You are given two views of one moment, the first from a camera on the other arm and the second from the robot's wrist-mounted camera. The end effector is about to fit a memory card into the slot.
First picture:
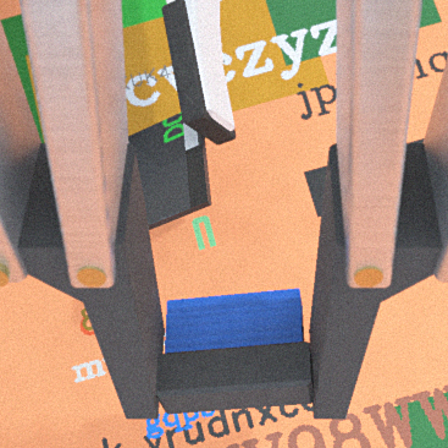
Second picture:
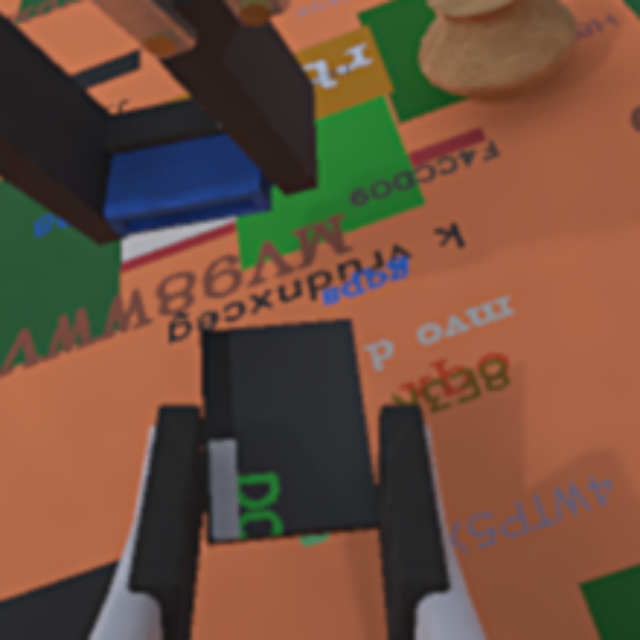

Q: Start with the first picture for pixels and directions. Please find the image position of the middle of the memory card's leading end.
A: (165, 221)

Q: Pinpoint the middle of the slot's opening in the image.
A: (235, 302)

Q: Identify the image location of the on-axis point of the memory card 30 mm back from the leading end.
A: (159, 130)

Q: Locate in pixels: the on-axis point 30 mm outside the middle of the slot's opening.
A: (235, 196)

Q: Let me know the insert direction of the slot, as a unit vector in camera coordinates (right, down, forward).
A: [0.01, 0.87, -0.49]

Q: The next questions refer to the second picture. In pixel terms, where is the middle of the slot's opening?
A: (187, 214)

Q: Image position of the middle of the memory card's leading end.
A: (276, 326)

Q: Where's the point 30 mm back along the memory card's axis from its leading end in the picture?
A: (292, 520)

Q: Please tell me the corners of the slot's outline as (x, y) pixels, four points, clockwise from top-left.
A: (119, 221), (251, 198), (257, 207), (126, 230)

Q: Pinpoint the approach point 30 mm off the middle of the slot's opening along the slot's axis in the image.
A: (174, 373)

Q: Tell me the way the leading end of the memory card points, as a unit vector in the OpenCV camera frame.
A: [-0.09, -0.71, 0.70]

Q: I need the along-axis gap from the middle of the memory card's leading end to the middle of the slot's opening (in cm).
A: 2.5 cm

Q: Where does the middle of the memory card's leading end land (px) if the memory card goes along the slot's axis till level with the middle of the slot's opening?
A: (278, 198)

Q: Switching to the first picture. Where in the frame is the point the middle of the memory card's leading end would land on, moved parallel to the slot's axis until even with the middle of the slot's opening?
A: (160, 308)

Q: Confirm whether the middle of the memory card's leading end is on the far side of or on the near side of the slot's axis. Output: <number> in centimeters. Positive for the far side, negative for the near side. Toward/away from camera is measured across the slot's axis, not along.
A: +0.4

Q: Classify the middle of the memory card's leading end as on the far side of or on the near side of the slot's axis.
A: Far side

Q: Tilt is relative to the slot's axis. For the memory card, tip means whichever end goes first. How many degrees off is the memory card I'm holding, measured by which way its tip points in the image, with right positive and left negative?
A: 5°

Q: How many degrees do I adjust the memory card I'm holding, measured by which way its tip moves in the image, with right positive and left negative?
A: -5°

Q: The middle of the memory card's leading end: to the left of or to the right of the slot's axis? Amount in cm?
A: Left, 1.6 cm

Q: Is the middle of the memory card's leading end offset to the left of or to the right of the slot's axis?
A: Left

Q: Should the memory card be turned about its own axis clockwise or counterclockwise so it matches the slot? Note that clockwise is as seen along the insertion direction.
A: Counterclockwise

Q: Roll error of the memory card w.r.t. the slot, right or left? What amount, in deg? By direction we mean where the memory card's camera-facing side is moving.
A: Left, 17°

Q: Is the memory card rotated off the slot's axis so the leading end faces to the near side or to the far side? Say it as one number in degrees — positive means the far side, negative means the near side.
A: -1

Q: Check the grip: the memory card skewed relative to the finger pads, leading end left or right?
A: Right

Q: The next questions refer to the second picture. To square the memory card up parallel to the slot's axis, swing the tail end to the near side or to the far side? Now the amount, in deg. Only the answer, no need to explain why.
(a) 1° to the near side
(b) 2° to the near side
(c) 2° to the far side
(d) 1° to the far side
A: c

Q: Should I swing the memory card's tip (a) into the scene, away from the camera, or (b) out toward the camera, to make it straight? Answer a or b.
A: b
